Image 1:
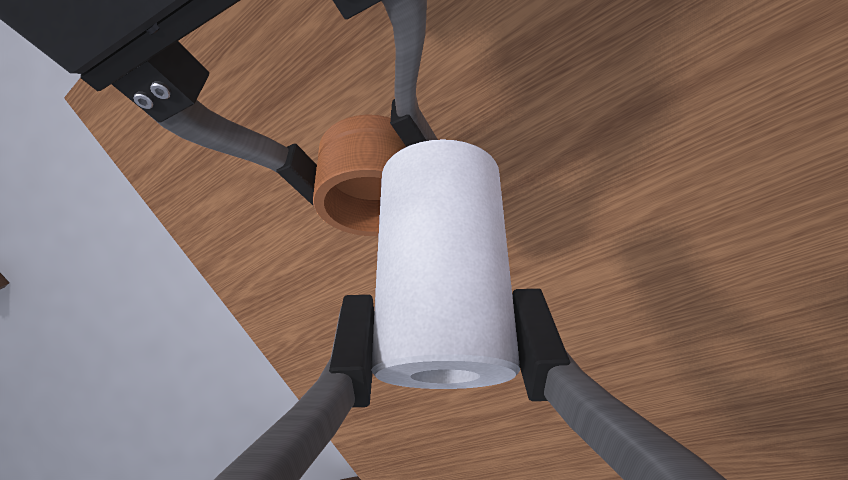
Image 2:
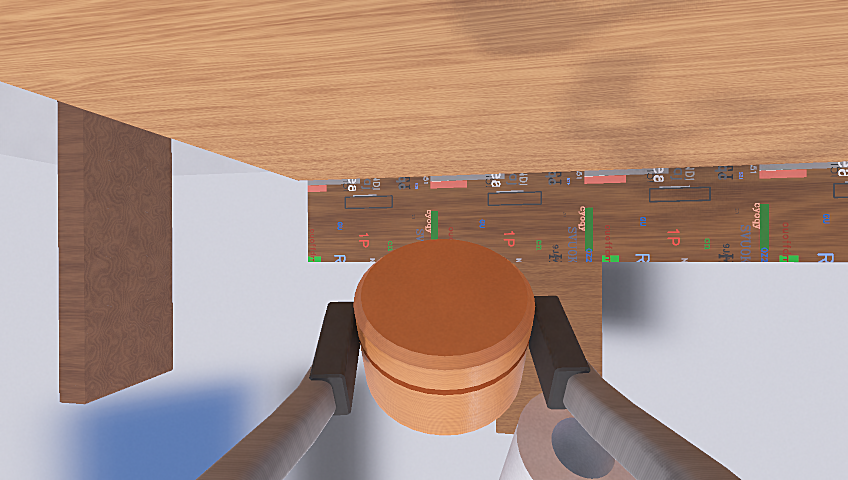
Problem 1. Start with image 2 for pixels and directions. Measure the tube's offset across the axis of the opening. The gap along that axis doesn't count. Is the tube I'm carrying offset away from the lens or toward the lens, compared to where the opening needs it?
It's offset toward the lens.
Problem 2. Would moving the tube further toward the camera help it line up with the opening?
No
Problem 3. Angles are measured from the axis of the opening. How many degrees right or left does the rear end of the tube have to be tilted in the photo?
3° right.
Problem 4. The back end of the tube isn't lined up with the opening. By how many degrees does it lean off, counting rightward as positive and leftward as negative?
-3°
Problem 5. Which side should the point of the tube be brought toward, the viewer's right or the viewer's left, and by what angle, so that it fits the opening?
The viewer's left, 3°
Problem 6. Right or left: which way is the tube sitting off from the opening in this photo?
right
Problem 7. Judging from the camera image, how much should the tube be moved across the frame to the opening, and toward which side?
40.1 mm toward the left
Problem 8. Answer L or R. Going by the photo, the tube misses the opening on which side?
R
